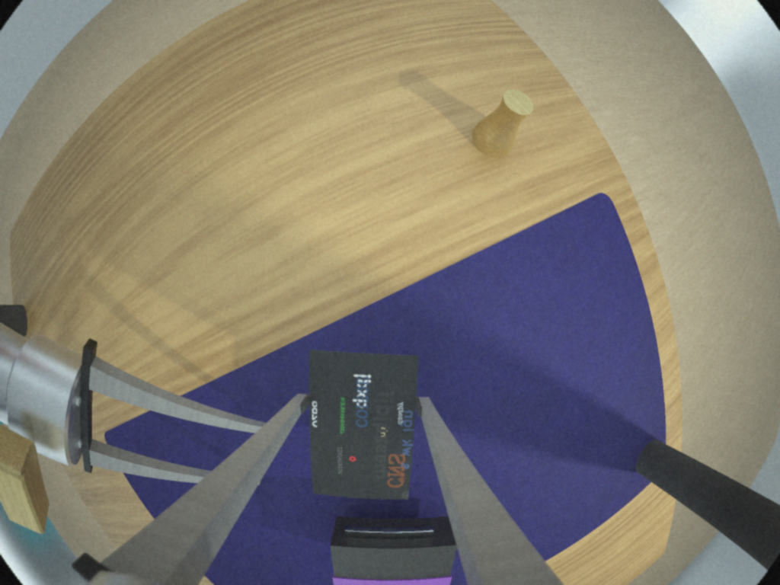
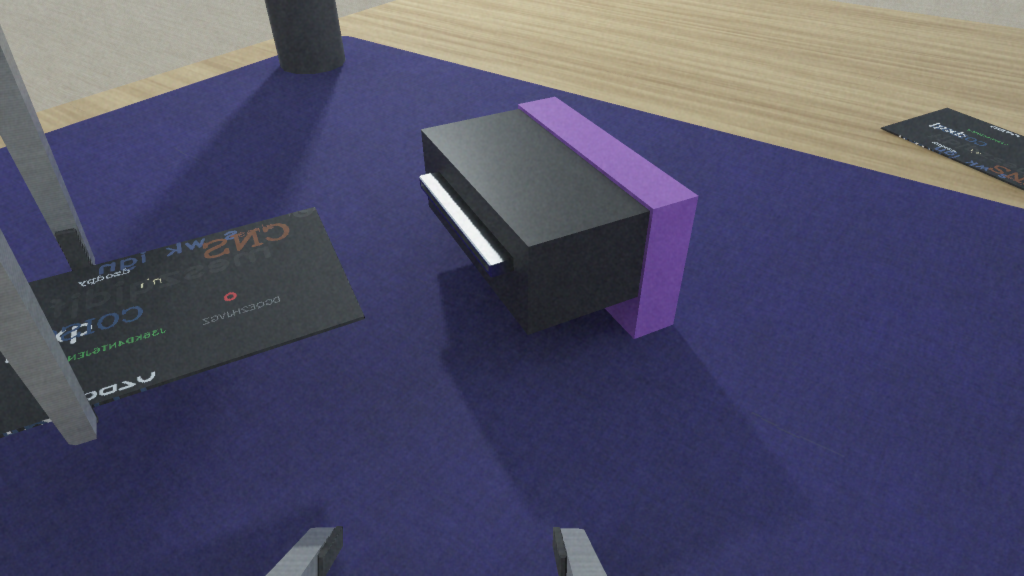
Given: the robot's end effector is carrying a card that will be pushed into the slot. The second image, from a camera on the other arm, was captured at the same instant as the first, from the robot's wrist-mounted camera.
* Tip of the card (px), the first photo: (360, 497)
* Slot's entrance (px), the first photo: (389, 530)
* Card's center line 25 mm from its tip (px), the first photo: (360, 462)
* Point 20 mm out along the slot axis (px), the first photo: (390, 509)
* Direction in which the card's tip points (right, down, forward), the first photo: [-0.04, 1.00, -0.05]
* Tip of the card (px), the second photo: (337, 256)
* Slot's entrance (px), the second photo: (451, 222)
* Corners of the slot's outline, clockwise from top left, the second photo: (420, 181), (487, 265), (488, 271), (421, 186)
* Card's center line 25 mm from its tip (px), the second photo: (238, 285)
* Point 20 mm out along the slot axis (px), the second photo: (389, 238)
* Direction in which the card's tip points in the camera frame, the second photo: [0.90, -0.30, 0.31]
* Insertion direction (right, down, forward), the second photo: [0.89, -0.28, 0.35]
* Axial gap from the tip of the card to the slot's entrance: 39 mm
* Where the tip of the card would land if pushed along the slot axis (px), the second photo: (472, 220)
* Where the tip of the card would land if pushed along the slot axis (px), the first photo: (361, 540)
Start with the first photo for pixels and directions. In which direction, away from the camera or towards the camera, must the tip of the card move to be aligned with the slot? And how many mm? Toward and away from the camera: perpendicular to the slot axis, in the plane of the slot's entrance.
10 mm away
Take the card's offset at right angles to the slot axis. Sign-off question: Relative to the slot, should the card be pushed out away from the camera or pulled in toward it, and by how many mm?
Out away from the camera, 10 mm
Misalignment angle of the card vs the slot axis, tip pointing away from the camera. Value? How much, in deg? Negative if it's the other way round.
-2
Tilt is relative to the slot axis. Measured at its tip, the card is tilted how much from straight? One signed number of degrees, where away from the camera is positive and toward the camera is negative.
-2°
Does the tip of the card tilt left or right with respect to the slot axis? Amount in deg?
1° left
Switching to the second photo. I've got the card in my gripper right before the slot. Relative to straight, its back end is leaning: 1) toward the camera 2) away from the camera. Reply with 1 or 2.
2
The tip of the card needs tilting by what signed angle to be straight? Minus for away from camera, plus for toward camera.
-2°
